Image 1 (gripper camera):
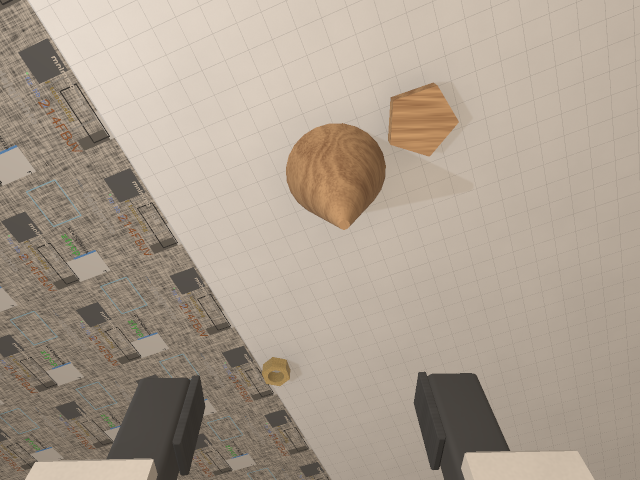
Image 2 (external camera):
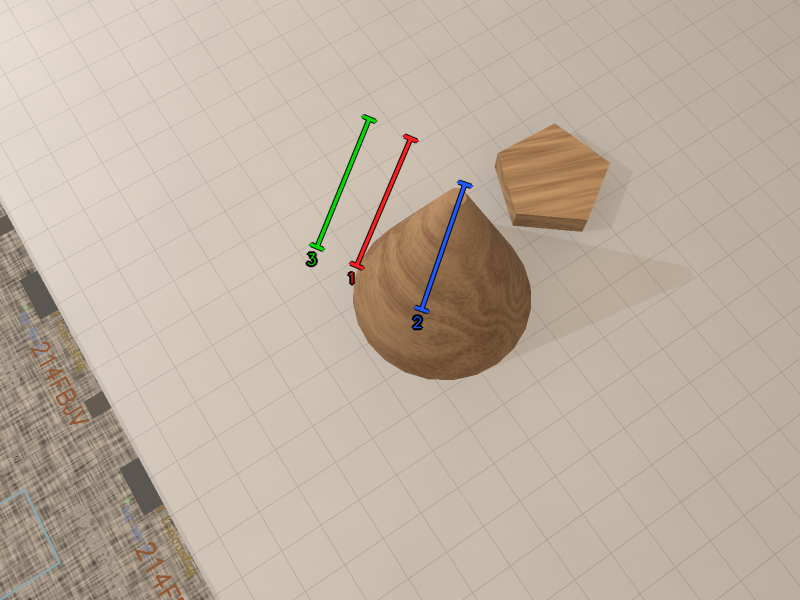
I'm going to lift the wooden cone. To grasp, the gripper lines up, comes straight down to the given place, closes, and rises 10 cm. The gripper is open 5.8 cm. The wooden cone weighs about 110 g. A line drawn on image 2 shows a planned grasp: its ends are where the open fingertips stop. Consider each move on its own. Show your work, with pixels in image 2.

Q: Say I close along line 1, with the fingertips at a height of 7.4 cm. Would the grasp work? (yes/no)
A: Open fingertips: (356, 265) and (410, 138)
Way in: clear.
Between the pads: nothing. They close 1.0 cm to the side of it.
Answer: no

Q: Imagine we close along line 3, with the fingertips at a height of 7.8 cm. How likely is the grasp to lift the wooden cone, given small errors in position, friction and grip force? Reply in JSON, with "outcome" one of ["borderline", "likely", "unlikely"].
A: Open fingertips: (317, 246) and (369, 118)
Way in: clear.
Between the pads: nothing. They close 2.8 cm to the side of it.
Answer: {"outcome": "unlikely"}
